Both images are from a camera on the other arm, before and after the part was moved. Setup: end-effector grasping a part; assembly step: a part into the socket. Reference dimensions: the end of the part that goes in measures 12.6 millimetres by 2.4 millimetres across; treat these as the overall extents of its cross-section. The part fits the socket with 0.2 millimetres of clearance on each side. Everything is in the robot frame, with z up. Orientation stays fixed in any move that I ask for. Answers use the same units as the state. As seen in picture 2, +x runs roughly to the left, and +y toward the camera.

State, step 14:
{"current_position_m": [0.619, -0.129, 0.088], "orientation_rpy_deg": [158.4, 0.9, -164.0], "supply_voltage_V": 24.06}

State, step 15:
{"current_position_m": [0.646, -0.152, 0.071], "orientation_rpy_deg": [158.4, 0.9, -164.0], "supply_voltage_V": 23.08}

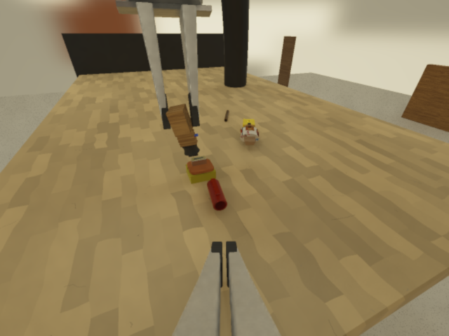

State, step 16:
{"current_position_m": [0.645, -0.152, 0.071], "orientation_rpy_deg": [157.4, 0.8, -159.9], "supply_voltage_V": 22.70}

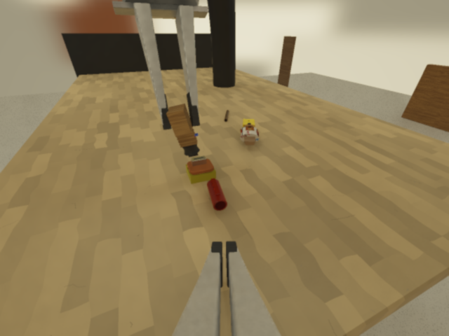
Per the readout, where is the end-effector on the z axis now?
0.071 m
